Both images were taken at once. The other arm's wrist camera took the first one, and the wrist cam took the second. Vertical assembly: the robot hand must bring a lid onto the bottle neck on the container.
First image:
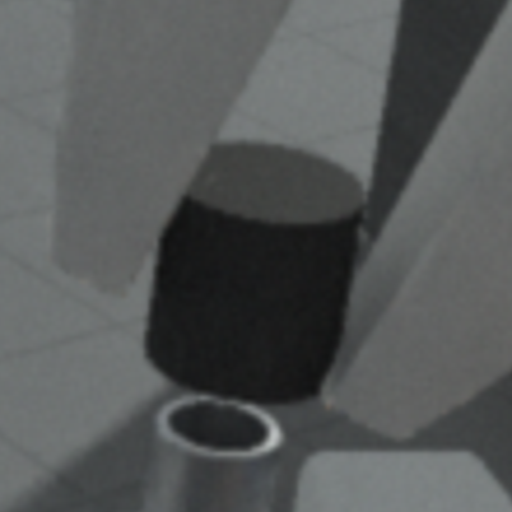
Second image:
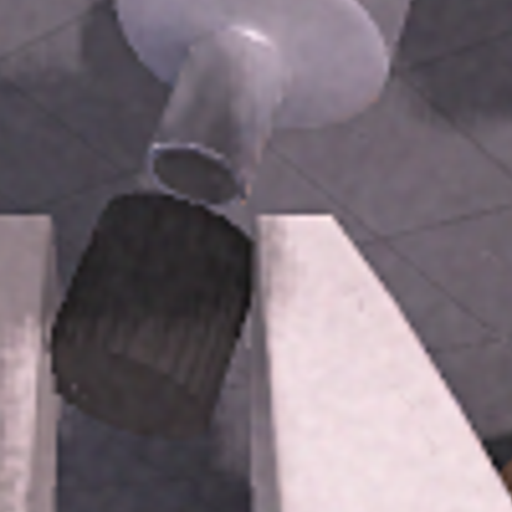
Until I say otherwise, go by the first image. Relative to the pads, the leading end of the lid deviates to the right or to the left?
Right

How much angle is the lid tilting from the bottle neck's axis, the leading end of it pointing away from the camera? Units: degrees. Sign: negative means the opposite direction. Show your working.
If it were straight, the lid would be seen about 63° from end-on
It's seen about 64° from end-on
Its tail end leans 64 - 63 = 1° further from the camera, so its leading end points nearer to the camera
Answer: -1

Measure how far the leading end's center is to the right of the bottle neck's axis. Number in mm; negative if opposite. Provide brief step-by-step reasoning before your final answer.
Leading end at (239, 359), bottle neck at (218, 426)
Gap along the axis ≈ 6.8 mm
Pushed straight on, it lands at (228, 431)
Its miss has a component of 10.2 px to the right
Scale that way ≈ 12.1 px/mm
Offset = 10.2 / 12.1 = 0.8 mm
Answer: 0.8
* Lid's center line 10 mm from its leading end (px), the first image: (256, 249)
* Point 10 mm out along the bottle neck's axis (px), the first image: (235, 319)
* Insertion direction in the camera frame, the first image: [-0.10, 0.92, 0.39]
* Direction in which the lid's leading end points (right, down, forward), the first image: [-0.10, 0.92, 0.38]
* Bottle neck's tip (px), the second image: (195, 177)
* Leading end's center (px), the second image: (180, 242)
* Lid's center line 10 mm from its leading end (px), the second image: (145, 334)
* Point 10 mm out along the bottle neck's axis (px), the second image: (161, 264)
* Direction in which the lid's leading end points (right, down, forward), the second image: [0.33, -0.75, 0.58]
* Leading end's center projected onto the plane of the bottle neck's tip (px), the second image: (203, 183)
